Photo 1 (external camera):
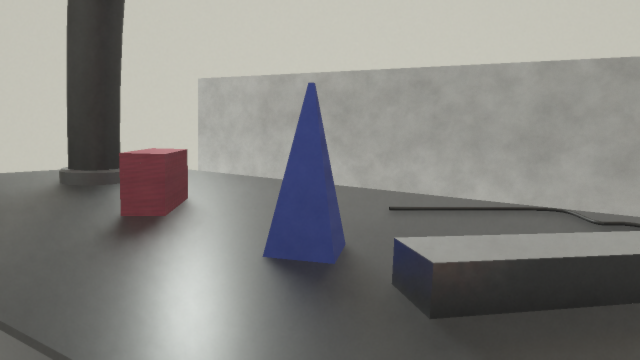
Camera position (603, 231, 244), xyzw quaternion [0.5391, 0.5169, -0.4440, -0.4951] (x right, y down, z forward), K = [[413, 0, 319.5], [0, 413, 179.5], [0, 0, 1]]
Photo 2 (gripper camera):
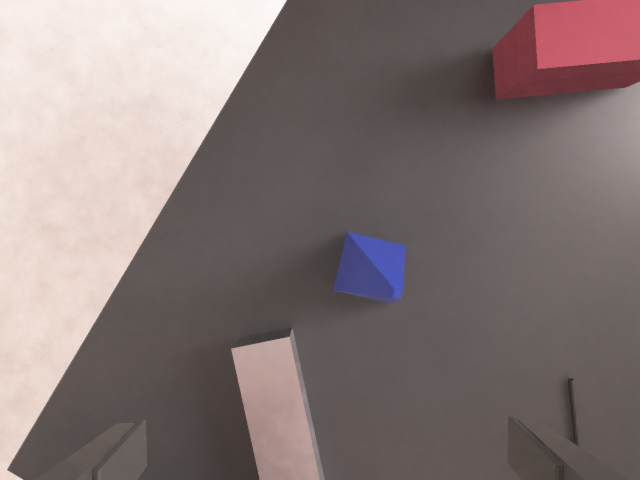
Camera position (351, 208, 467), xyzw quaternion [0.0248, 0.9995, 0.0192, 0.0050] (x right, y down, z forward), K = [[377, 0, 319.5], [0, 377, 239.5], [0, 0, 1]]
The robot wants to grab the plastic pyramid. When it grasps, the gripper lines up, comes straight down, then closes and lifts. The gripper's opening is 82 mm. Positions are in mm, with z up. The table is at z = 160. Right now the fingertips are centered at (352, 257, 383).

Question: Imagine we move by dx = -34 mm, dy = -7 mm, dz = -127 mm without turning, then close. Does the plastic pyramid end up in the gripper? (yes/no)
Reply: yes

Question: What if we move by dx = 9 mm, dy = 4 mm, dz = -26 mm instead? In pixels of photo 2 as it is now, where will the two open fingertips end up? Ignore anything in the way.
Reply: (160, 406) and (435, 403)

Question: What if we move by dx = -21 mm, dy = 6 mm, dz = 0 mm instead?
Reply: (241, 465) and (601, 462)

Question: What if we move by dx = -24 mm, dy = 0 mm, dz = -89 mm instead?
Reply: (287, 329) and (465, 327)

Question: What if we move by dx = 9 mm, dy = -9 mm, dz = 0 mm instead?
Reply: (103, 403) and (463, 400)

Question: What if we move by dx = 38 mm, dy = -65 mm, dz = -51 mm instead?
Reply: (95, 189) and (324, 185)

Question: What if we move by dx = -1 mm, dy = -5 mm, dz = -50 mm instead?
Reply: (212, 348) and (440, 346)

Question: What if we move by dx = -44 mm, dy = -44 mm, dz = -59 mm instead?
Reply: (328, 233) and (545, 230)
